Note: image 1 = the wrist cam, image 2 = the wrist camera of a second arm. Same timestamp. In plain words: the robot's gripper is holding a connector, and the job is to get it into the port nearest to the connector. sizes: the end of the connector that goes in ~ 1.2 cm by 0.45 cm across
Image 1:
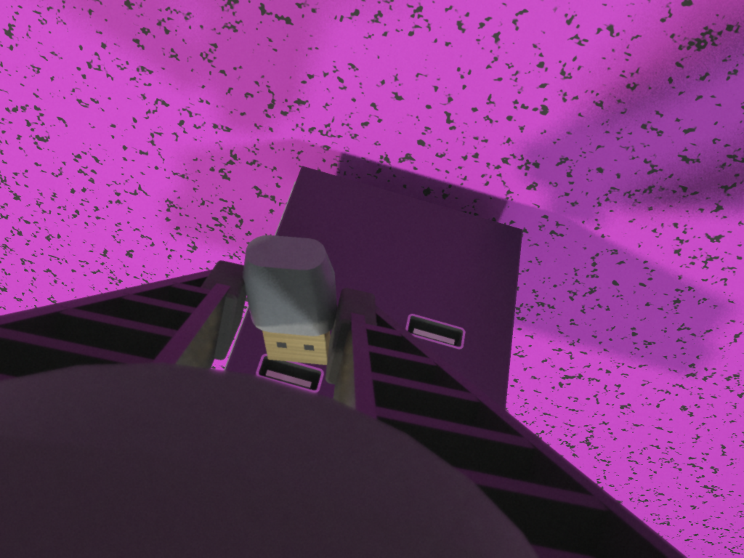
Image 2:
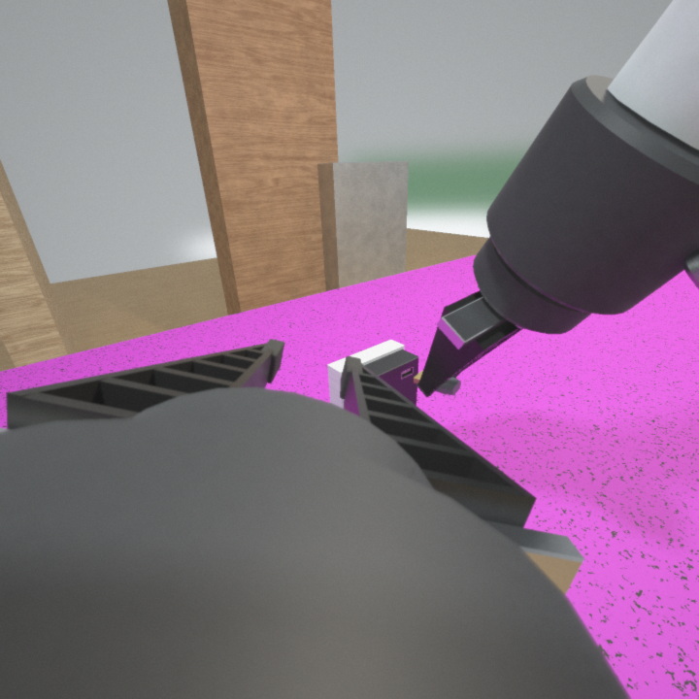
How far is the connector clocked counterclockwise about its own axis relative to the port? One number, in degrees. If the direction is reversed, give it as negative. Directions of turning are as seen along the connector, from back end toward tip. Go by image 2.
+4.1
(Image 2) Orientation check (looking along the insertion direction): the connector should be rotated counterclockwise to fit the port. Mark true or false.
False
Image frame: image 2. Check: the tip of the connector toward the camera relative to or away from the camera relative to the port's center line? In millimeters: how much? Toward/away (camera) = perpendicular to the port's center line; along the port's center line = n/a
Toward, 2 mm
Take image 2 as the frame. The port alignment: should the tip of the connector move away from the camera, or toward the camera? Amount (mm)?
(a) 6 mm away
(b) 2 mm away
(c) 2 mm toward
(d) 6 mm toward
b
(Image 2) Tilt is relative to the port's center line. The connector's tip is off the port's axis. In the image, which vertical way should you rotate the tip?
Up
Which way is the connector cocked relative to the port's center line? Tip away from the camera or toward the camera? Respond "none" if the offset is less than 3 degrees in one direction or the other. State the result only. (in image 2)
Toward
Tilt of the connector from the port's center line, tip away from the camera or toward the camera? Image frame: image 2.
Toward
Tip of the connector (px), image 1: (299, 353)
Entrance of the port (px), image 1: (290, 373)
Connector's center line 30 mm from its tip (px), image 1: (285, 253)
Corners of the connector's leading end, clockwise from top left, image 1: (272, 341), (331, 346), (328, 365), (267, 360)
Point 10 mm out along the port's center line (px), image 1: (296, 346)
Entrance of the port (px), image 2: (407, 373)
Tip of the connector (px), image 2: (417, 376)
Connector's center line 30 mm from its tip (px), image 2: (456, 387)
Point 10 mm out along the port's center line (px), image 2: (417, 377)
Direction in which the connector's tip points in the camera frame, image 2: [-0.77, -0.21, 0.60]
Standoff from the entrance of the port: 11 mm
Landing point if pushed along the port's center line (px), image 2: (406, 371)
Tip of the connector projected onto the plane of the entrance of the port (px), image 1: (292, 382)
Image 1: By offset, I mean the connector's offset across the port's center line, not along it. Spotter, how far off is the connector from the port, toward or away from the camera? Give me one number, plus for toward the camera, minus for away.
+2 mm
